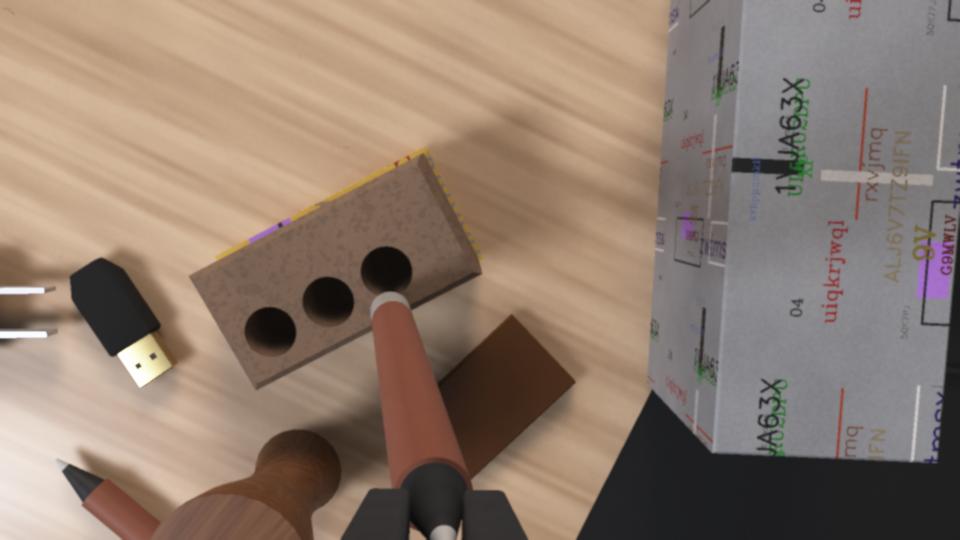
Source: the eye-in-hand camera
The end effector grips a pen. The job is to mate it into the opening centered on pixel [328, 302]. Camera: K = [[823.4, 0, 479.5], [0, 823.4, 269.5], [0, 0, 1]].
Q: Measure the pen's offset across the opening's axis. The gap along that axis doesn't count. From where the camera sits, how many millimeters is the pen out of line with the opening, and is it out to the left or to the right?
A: 16 mm, to the right
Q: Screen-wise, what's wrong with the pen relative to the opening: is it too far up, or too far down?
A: It's too far down on the screen.
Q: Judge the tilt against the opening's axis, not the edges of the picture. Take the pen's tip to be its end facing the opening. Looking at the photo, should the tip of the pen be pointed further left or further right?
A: It should be pointed further right.
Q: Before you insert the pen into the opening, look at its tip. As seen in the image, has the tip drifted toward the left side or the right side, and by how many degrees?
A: The left side, 7 degrees
